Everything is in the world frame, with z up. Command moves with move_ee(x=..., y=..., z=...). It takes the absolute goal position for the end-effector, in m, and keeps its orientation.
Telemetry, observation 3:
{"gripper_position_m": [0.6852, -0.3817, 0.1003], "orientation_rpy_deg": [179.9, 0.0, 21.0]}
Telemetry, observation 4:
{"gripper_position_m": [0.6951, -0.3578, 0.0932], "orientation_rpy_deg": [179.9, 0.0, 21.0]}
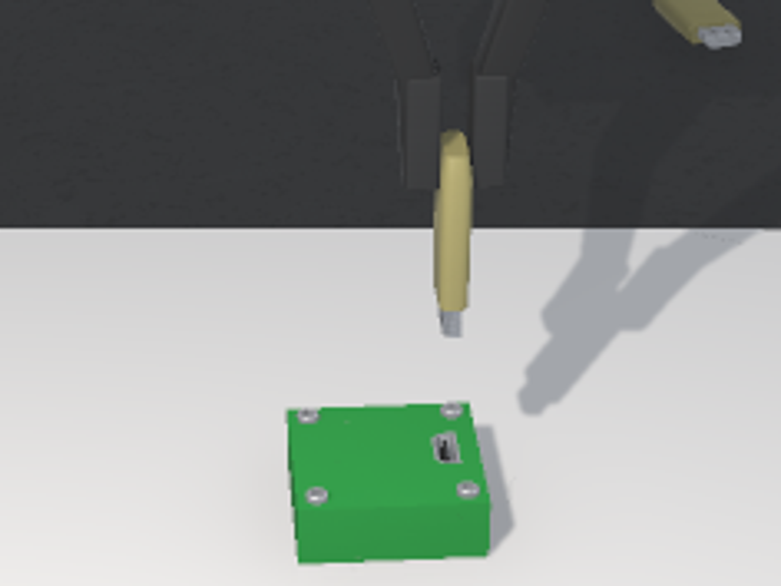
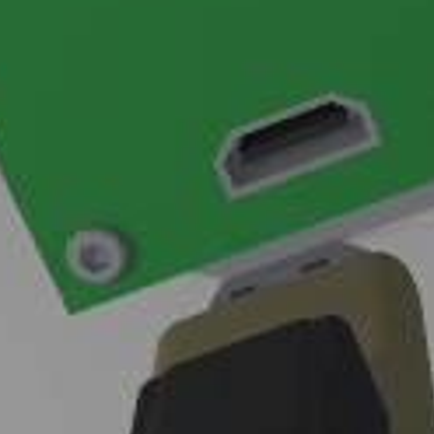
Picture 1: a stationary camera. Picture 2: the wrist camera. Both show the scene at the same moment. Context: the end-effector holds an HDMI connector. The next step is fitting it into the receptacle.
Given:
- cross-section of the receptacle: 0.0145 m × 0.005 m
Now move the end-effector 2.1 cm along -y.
move_ee(x=0.6951, y=-0.3788, z=0.0932)

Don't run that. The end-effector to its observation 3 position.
move_ee(x=0.6852, y=-0.3817, z=0.1003)
